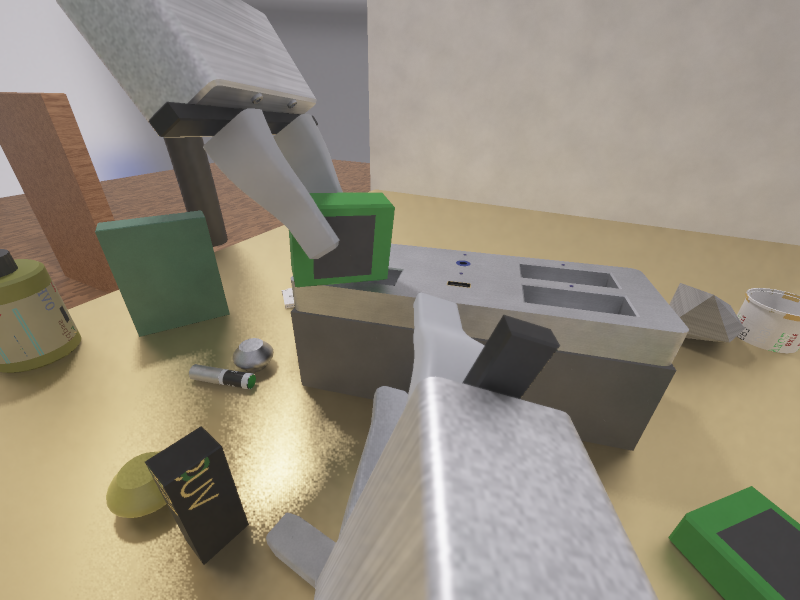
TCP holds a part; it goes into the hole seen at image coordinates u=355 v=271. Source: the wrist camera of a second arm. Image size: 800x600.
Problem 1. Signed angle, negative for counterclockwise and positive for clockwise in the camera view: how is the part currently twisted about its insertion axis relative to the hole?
-33°
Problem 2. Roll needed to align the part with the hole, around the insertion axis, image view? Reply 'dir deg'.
cw 33
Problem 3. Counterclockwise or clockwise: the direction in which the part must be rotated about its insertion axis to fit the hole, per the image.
clockwise
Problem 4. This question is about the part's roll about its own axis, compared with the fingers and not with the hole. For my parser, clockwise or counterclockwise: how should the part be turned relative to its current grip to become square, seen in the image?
clockwise
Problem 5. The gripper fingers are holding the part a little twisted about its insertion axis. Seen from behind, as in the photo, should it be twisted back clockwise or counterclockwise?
Clockwise
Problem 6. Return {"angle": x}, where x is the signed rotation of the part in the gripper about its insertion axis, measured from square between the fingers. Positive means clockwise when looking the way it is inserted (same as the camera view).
{"angle": -29}
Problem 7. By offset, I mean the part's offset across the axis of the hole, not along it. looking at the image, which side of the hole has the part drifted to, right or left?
left
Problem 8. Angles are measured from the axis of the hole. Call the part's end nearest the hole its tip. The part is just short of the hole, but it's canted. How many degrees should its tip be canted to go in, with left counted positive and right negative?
-4°
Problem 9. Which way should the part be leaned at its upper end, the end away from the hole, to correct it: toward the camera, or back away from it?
Back away from it
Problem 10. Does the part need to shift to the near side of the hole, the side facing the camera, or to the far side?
far
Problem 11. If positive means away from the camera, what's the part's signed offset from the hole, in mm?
-13 mm
